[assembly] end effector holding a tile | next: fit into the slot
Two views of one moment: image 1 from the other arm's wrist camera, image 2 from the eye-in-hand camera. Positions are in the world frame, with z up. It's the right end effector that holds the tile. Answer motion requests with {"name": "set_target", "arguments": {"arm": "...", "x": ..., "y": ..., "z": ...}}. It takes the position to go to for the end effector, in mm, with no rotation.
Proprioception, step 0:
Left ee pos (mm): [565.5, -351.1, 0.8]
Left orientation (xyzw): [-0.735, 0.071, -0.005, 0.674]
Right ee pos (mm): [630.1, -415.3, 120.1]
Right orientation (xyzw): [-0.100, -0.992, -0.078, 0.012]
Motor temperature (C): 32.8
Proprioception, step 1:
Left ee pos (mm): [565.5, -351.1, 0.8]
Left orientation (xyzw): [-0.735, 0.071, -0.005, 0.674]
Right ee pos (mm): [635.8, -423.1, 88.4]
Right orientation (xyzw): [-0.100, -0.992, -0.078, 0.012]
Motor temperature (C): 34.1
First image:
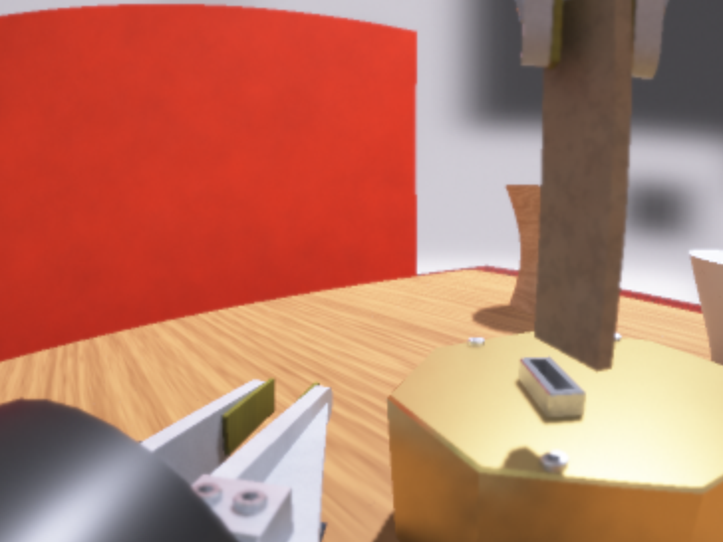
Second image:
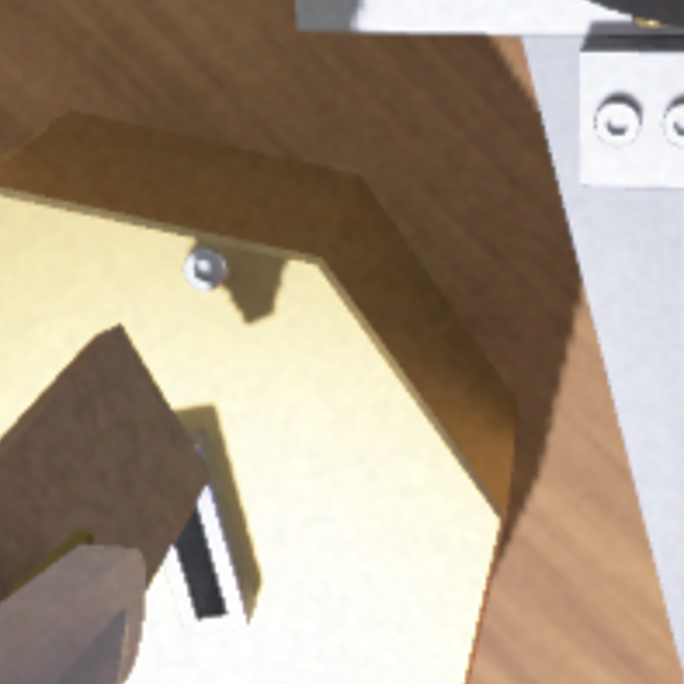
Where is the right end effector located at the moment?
[635.8, -423.1, 88.4]

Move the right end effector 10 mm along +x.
{"name": "set_target", "arguments": {"arm": "right", "x": 645.8, "y": -423.1, "z": 88.4}}
